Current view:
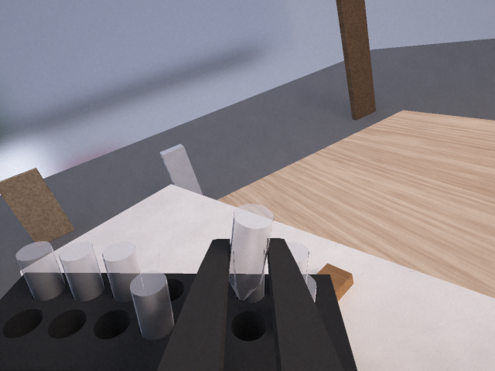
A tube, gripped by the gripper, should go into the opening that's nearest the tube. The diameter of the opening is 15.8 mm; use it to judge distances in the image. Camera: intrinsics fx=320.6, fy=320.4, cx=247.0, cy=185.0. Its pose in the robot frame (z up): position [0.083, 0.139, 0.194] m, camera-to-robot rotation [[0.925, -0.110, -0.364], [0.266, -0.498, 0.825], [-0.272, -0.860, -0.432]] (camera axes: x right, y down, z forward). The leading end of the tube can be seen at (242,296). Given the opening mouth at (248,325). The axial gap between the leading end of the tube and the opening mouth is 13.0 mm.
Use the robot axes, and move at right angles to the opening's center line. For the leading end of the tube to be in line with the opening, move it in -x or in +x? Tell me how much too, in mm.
3.6 mm +x
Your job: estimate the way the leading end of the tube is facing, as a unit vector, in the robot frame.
[-0.38, -0.01, -0.92]
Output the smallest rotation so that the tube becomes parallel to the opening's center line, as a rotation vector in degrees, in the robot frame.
[-3, -8, 1]
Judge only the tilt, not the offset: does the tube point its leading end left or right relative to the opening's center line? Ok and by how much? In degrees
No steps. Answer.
6.8 degrees left
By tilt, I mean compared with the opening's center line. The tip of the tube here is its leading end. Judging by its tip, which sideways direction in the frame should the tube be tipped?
Right
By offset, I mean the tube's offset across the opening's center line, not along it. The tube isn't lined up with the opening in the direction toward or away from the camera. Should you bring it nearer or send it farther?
Nearer
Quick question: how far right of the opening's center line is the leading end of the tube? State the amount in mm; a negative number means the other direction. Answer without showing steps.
-2.5
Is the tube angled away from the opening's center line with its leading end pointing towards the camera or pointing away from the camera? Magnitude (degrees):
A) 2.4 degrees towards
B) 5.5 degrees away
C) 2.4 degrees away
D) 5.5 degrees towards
B
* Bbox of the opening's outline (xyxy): [231, 311, 266, 341]
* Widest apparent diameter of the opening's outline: 36 px
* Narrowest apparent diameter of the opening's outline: 30 px
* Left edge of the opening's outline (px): (230,326)
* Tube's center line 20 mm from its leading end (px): (246,264)
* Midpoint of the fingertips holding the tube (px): (248,243)
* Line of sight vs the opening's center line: 39.3 degrees
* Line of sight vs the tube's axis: 38.7 degrees
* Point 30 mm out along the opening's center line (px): (247,273)
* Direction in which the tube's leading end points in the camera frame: [-0.10, 0.84, 0.53]
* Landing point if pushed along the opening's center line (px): (242,317)
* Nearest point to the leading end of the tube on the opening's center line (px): (248,304)
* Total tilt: 8.7 degrees
